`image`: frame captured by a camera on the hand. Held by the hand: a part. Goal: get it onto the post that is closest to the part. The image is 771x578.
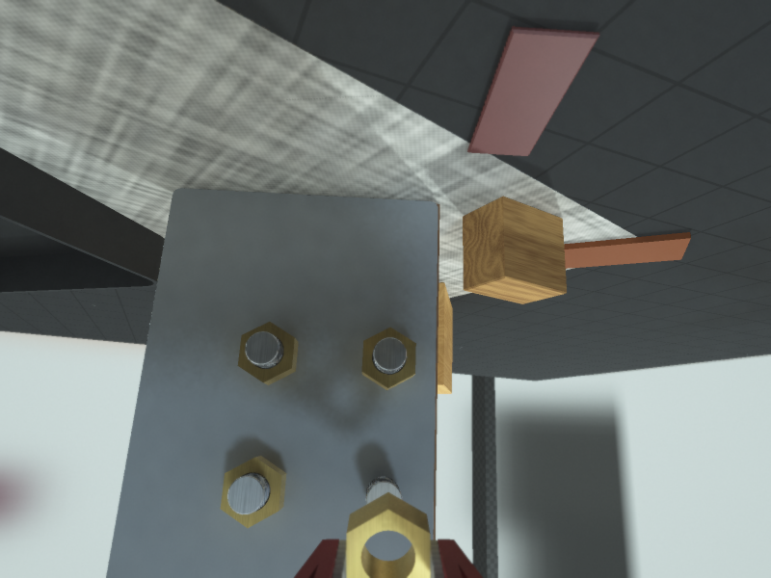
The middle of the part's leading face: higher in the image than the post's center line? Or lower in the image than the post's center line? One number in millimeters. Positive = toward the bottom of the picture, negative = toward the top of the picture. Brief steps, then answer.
Leading end at (388, 535), post at (384, 500)
Gap along the axis ≈ 35.6 mm
Pushed straight on, it lands at (384, 513)
Its miss has a component of 13.0 px toward the bottom of the picture
Scale that way ≈ 3.39 px/mm
Offset = 13.0 / 3.39 = 3.8 mm
Answer: +3.8
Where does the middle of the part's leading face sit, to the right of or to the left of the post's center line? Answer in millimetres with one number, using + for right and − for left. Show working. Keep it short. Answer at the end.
Leading end at (388, 535), post at (384, 500)
Gap along the axis ≈ 35.6 mm
Pushed straight on, it lands at (384, 513)
Its miss has a component of 0.2 px left
Scale that way ≈ 3.14 px/mm
Offset = 0.2 / 3.14 = 0.1 mm
Answer: -0.1
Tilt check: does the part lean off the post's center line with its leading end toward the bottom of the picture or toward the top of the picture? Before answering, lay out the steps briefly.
Leading end at (388, 535)
10 mm back along its center line: (388, 557)
If it were straight, that would be at (389, 544)
The difference has a component of 13.1 px toward the bottom of the picture
At about 4.79 px/mm, that's 13.1 / 4.79 = 2.7 mm
Its back end leans asin(2.7 / 10) = 16° that way, so its leading end points toward the top of the picture
Answer: Up
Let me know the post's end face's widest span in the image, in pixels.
39 px
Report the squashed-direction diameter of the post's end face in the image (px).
36 px
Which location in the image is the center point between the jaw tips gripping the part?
(388, 550)
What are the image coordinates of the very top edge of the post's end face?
(384, 481)
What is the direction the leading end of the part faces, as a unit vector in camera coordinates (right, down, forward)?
[0.00, 0.00, 1.00]
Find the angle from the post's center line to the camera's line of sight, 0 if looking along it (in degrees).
7°
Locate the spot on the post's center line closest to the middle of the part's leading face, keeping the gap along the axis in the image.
(388, 519)
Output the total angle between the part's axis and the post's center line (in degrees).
16°
